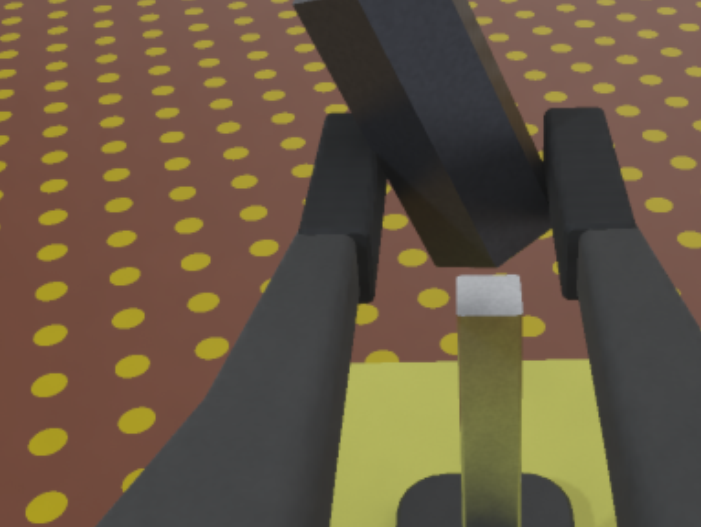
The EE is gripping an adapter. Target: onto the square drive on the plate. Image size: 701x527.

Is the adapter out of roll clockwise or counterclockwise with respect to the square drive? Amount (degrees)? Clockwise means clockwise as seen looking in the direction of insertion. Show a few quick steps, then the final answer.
Across its bottom, its midline runs from (437, 246) to (555, 204)
Matched to the square drive, that would run from (437, 247) to (555, 204)
So it's rolled about 1° clockwise
Answer: 1° clockwise
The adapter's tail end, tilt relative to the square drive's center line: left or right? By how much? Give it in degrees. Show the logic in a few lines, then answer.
Bottom at (496, 225)
30 mm back along its center line: (406, 48)
If it were straight, that would be at (495, 31)
The difference has a component of 89.2 px left
At about 7.73 px/mm, that's 89.2 / 7.73 = 11.5 mm
Its tail end leans asin(11.5 / 30) = 23° that way, so its bottom points right
Answer: 23° left
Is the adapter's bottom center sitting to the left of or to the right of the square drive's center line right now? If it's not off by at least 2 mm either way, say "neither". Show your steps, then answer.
Bottom at (496, 225), square drive at (488, 294)
Gap along the axis ≈ 11.2 mm
Pushed straight on, it lands at (496, 289)
Its miss has a component of 7.5 px right
Scale that way ≈ 6.81 px/mm
Offset = 7.5 / 6.81 = 1.1 mm
Answer: neither
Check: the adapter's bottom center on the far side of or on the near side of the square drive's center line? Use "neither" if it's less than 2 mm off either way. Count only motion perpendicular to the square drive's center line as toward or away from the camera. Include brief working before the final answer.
Bottom at (496, 225), square drive at (488, 294)
Gap along the axis ≈ 11.2 mm
Pushed straight on, it lands at (496, 289)
Its miss has a component of 5.4 px to the far side
Scale that way ≈ 4.22 px/mm
Offset = 5.4 / 4.22 = 1.3 mm
Answer: neither
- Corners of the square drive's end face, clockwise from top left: (456, 275), (519, 274), (523, 315), (456, 316)
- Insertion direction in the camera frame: [0.03, 0.88, 0.47]
